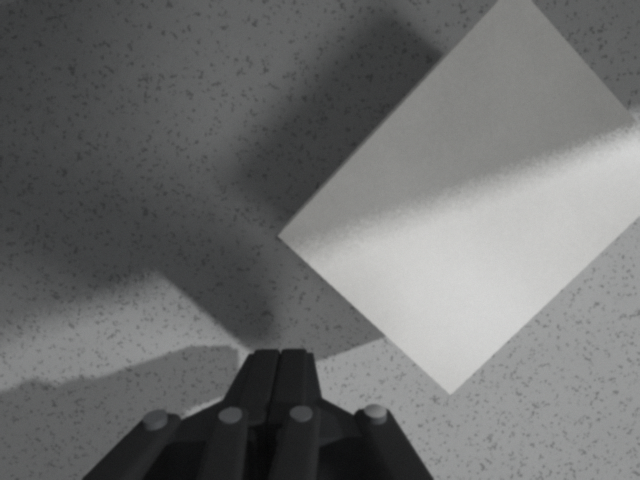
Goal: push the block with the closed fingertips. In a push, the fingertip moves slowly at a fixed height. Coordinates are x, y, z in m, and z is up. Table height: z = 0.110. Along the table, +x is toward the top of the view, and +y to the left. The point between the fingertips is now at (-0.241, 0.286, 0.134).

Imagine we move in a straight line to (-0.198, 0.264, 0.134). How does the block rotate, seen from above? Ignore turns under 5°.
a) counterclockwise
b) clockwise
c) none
b
